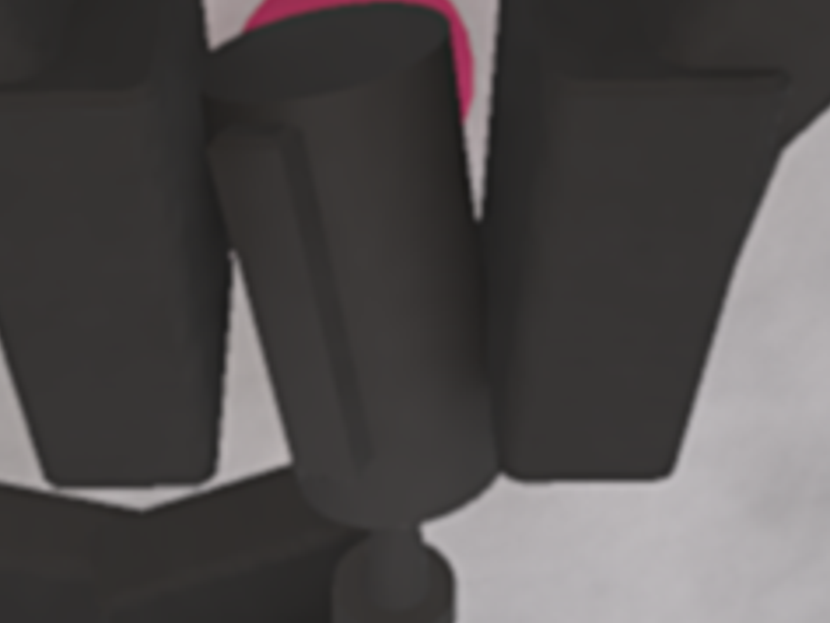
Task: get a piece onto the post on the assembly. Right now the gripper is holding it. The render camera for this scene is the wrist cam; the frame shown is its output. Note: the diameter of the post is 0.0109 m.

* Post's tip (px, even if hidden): [397, 505]
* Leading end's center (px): [402, 462]
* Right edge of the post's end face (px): [419, 506]
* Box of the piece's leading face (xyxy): [299, 400, 508, 532]
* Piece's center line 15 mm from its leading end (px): [364, 270]
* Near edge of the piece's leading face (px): [397, 531]
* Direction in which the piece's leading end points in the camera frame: [0.19, 0.78, 0.59]
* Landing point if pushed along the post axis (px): [401, 525]

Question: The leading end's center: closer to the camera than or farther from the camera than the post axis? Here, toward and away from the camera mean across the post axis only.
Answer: Closer

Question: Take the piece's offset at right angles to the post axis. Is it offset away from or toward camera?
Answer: Toward

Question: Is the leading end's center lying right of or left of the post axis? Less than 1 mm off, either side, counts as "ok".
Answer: ok

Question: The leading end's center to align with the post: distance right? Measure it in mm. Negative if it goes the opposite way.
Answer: -0.3

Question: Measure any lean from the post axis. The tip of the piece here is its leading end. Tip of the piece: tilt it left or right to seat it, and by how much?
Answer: Left by 10.4°

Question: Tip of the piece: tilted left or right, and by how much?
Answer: Right by 10.4°

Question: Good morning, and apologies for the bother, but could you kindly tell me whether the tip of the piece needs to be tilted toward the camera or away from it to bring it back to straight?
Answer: Away
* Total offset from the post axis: 1.9 mm
